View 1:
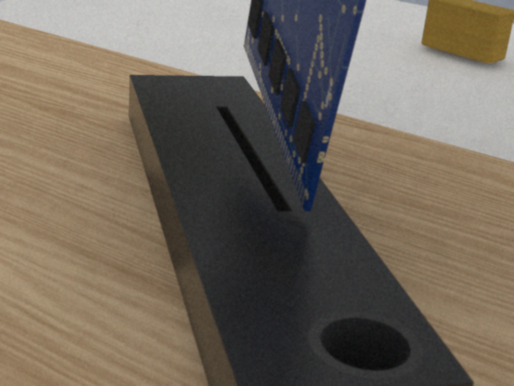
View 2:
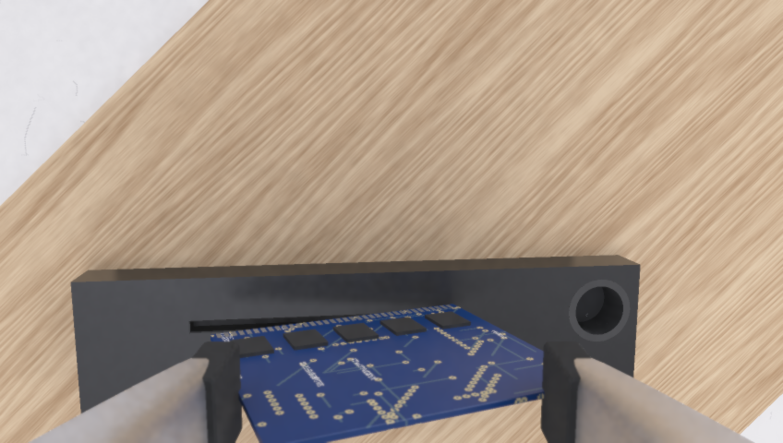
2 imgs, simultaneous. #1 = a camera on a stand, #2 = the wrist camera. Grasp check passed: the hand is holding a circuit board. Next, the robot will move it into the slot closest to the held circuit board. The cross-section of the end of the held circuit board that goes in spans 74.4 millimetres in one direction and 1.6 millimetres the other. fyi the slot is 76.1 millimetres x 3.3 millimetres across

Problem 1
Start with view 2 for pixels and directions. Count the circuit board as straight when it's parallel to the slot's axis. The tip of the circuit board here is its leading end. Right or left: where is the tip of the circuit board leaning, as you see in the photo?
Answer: left
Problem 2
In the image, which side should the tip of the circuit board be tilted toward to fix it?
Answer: Right
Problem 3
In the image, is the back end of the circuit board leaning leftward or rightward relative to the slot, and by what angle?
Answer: Rightward, 15.7°
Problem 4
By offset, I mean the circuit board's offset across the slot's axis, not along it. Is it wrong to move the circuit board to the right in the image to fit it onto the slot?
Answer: Yes
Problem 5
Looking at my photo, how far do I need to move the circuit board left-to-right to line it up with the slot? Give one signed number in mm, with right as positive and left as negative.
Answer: -7.4 mm
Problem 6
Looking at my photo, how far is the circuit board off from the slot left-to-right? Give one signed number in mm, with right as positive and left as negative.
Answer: +7.4 mm
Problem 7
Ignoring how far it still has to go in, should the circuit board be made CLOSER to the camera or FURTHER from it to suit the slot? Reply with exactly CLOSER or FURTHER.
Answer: FURTHER
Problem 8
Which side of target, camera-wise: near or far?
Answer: Near.
